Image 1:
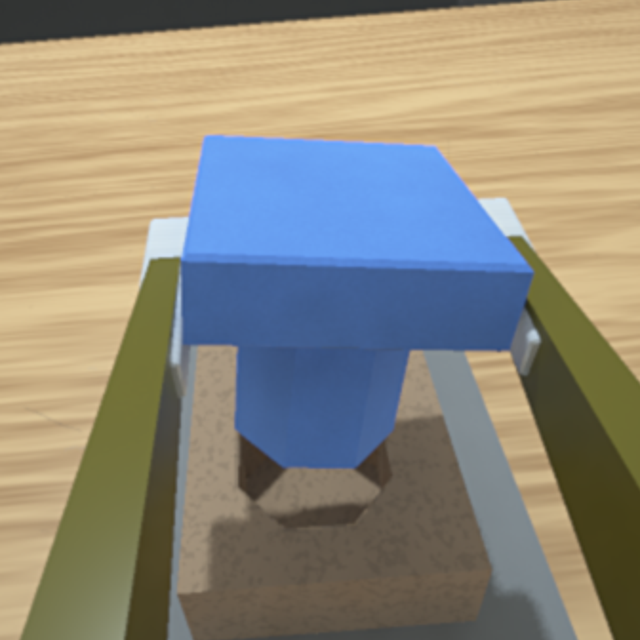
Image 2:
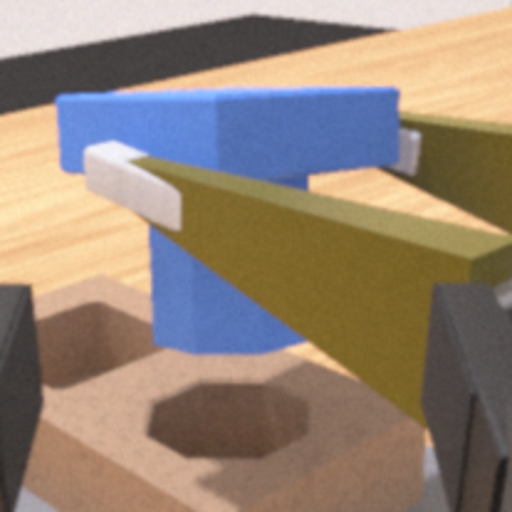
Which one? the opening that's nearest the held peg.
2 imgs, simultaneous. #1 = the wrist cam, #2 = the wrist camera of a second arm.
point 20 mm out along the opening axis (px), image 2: [225, 346]

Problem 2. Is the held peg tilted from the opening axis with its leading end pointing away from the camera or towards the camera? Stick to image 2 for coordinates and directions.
towards

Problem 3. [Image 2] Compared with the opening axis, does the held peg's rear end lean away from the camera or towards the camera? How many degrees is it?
11° away
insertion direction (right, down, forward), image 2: [0.03, 0.91, 0.41]
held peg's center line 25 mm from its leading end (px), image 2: [230, 236]

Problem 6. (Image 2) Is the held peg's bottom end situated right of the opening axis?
yes

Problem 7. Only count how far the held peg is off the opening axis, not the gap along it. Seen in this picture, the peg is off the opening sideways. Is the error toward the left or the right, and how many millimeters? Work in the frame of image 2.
Toward the right, 2 mm
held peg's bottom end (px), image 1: [311, 405]
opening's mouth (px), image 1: [312, 451]
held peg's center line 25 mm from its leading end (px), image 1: [321, 325]
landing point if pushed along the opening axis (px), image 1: [313, 461]

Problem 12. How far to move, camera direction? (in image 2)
2 mm away from the camera.

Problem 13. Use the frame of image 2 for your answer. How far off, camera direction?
2 mm too close to the camera.
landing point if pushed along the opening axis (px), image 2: [236, 419]
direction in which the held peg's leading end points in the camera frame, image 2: [0.03, 0.97, 0.23]
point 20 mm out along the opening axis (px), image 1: [310, 405]
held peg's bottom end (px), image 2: [233, 335]
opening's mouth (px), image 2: [228, 415]

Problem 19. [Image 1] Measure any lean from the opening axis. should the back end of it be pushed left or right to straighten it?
left

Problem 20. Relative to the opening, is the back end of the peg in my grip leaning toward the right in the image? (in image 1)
Yes
